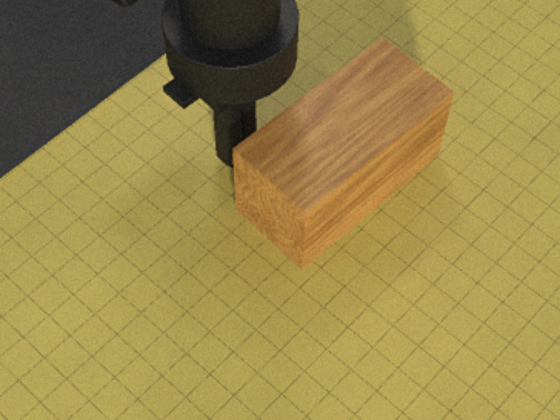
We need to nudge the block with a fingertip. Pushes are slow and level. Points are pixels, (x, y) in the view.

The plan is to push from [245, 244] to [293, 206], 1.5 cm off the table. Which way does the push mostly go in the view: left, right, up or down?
right

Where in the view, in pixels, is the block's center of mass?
[342, 152]

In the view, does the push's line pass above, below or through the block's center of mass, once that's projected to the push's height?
Through it

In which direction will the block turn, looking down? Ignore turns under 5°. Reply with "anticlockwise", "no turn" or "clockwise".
no turn
